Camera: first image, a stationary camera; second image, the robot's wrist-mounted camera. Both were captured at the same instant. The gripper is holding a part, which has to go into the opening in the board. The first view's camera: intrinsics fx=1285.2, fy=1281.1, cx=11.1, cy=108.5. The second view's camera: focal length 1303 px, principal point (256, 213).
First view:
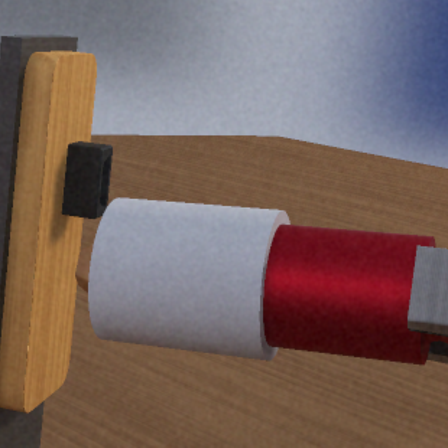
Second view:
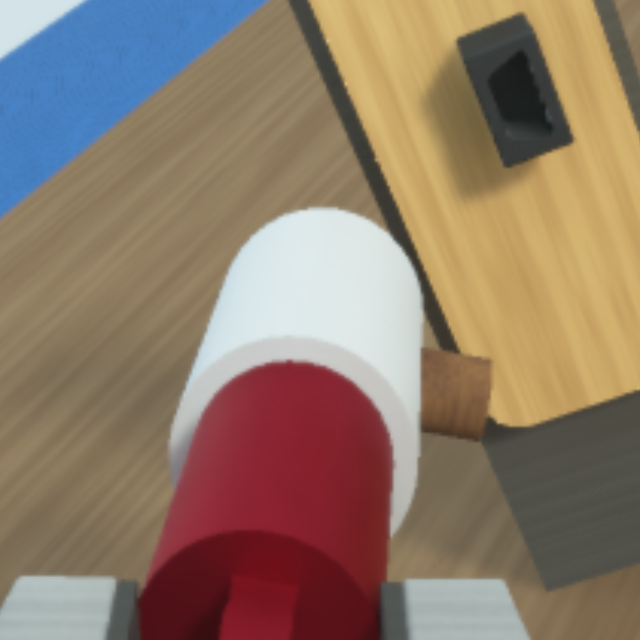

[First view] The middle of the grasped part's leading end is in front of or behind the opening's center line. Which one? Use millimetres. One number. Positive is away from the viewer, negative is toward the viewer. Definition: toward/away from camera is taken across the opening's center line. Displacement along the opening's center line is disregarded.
-24.1
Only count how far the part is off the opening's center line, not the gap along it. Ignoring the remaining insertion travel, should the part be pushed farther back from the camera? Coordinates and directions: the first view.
Yes.
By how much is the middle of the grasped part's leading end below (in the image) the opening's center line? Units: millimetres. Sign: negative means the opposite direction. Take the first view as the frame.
15.4
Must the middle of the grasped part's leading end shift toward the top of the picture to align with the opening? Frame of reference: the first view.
yes
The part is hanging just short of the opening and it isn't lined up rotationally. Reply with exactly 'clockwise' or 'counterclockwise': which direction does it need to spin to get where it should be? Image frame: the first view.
counterclockwise
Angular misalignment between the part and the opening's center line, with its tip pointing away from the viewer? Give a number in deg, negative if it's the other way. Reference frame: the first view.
5
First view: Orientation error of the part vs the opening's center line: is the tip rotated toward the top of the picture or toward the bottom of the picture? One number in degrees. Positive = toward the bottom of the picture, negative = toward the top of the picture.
3
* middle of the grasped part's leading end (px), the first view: (80, 264)
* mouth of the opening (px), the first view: (104, 182)
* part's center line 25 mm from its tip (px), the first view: (223, 279)
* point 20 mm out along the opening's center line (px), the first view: (208, 196)
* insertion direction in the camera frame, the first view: [-0.93, -0.11, 0.34]
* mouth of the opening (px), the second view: (519, 101)
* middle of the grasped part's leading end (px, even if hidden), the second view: (325, 292)
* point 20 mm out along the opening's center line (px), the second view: (552, 174)
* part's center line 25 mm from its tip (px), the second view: (302, 410)
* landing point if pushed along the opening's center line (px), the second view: (324, 274)
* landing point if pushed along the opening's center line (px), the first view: (55, 260)
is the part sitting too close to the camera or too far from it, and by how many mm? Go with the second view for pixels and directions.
too far from the camera, 15.4 mm
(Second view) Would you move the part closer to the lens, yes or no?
Yes
